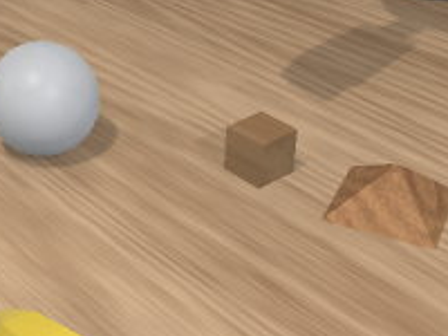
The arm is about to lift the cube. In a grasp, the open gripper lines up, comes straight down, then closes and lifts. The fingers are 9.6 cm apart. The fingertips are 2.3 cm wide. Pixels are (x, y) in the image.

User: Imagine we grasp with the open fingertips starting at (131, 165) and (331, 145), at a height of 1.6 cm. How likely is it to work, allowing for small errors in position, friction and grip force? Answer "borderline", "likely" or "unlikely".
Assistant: likely
